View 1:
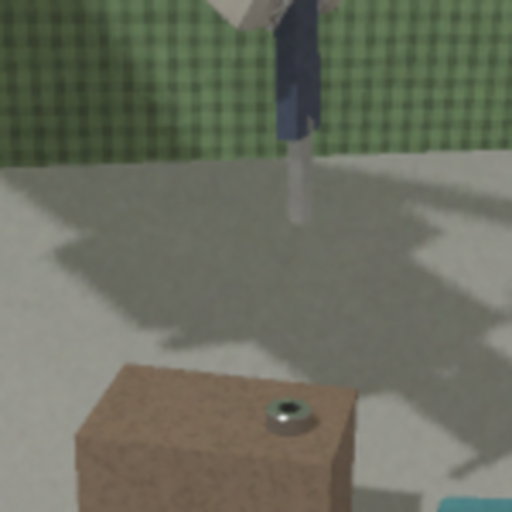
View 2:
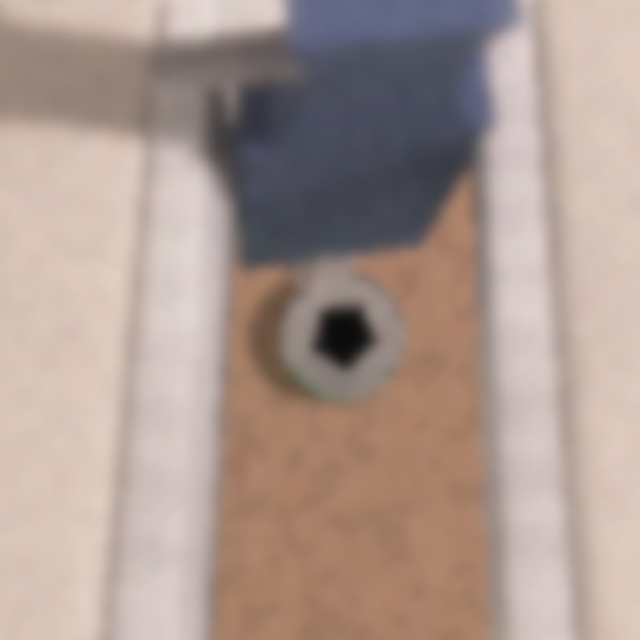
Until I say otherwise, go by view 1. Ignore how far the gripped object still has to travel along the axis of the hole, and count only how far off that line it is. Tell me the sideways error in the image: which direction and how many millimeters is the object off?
Right, 1 mm

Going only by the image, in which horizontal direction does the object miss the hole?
Rightward

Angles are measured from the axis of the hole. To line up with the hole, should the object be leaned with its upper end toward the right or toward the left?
Its upper end should be leaned toward the right.

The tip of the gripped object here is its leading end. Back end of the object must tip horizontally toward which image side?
Right

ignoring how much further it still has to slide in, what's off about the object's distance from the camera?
it's too far

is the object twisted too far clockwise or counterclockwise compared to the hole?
clockwise
